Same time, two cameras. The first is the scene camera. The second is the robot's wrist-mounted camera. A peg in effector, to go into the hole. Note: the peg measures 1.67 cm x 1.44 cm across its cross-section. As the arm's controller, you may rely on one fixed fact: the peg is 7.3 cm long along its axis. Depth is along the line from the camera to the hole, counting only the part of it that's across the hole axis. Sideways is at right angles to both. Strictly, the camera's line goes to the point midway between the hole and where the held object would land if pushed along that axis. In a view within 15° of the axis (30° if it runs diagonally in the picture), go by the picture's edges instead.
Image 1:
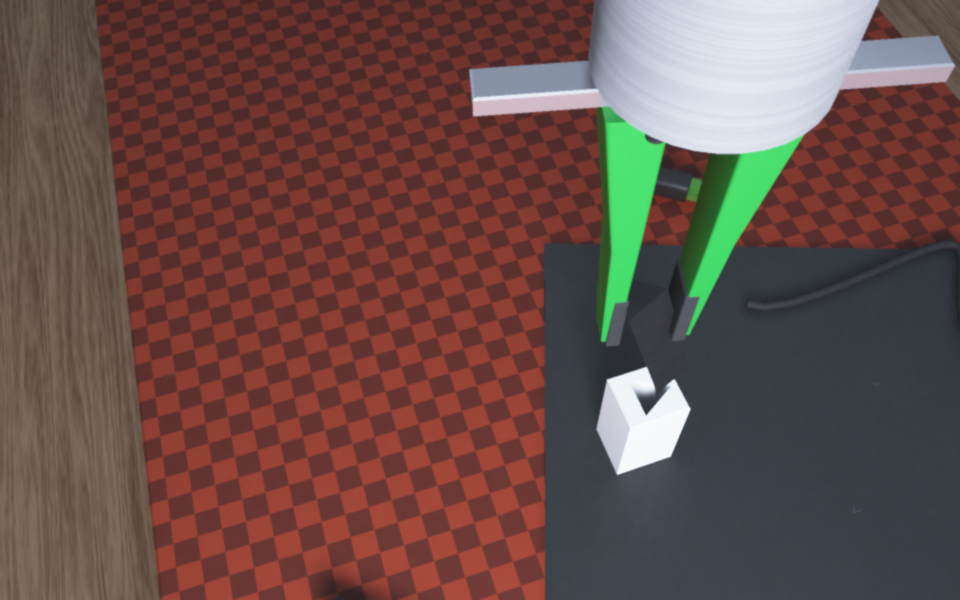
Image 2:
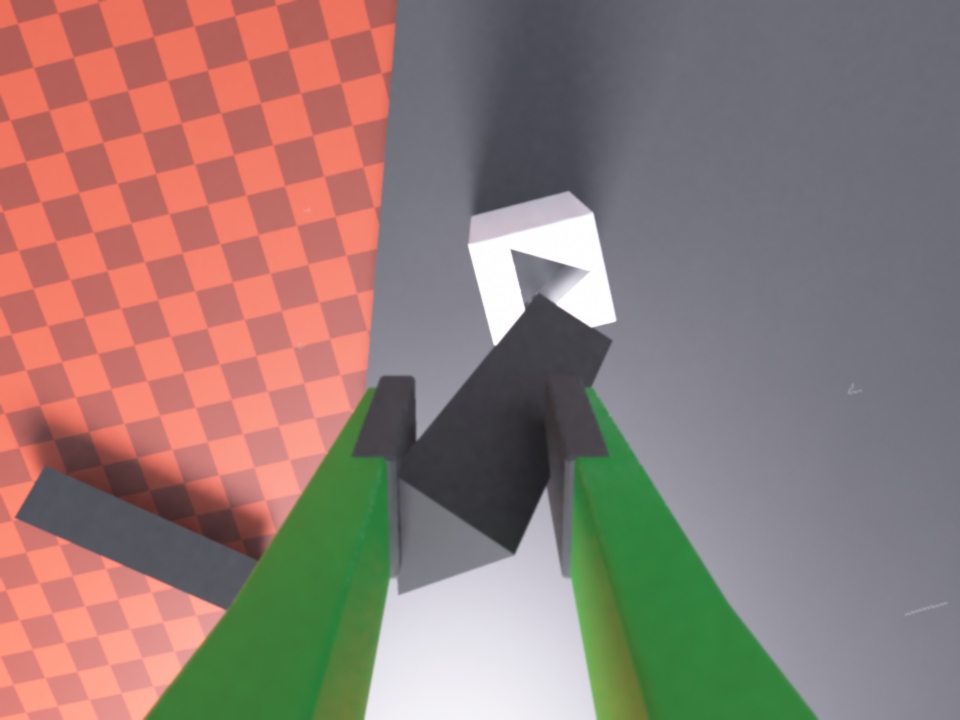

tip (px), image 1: x=664, y=372
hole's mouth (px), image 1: x=648, y=393
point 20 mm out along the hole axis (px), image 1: x=655, y=372
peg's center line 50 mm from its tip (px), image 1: x=648, y=322
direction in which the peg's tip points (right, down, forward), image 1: [0.30, 0.42, 0.85]
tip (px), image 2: x=562, y=335
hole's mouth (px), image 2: x=543, y=283
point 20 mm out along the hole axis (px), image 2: x=550, y=302
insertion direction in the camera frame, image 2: [0.00, -0.28, 0.96]
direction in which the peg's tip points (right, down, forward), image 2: [0.29, -0.35, 0.89]
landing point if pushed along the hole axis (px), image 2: x=551, y=304
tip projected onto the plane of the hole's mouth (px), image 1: x=654, y=403

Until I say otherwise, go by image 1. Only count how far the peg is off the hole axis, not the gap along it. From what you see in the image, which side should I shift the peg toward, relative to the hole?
The left

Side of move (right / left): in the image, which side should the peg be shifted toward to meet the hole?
Left

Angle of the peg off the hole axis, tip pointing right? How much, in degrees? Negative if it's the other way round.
12.7

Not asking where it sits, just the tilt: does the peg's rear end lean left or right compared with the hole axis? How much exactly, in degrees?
left, 12.7 degrees

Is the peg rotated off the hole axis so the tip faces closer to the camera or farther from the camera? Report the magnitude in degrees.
farther, 12.1 degrees

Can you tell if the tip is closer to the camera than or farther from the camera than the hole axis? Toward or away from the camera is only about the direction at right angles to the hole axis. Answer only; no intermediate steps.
closer

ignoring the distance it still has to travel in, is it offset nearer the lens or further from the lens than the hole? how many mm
nearer the lens, 3.4 mm

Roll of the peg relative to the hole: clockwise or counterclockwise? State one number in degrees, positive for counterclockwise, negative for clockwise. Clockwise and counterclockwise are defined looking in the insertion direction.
-14.3

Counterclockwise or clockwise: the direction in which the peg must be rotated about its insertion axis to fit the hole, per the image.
counterclockwise

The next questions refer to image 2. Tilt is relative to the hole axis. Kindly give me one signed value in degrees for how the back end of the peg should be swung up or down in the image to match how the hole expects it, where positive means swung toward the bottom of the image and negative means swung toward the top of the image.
-5.0°

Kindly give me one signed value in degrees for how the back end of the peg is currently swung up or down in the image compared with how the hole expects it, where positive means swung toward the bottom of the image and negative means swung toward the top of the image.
+5.0°
